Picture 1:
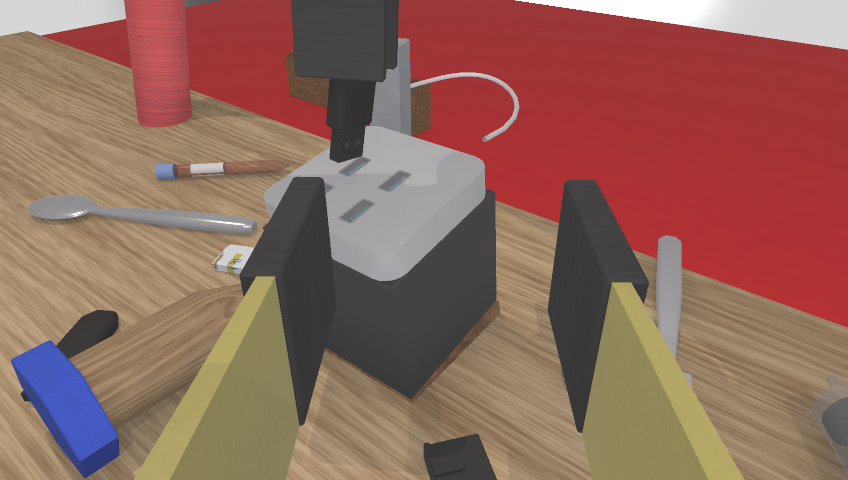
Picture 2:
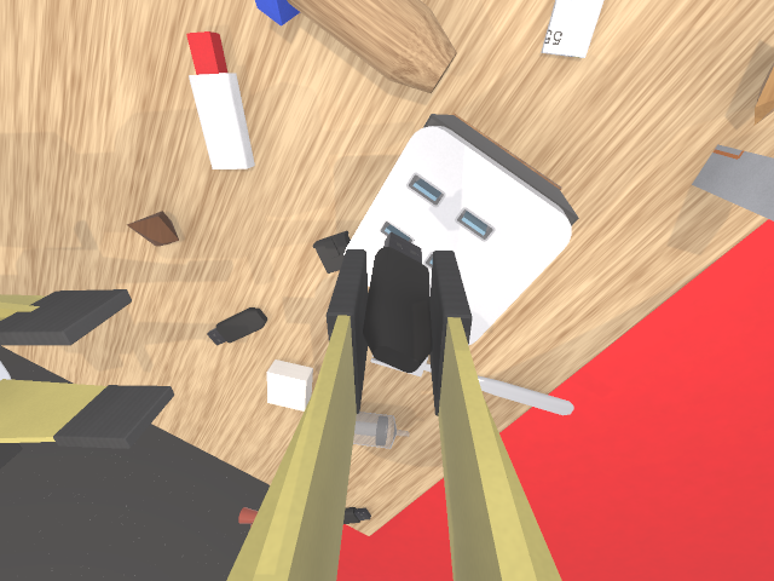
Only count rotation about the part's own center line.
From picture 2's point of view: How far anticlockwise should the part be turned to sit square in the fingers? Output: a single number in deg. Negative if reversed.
30
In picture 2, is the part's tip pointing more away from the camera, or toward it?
away
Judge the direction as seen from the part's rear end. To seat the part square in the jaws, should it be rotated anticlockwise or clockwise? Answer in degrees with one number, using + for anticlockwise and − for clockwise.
30
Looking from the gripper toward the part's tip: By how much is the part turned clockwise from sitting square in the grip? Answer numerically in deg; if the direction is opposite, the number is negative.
30
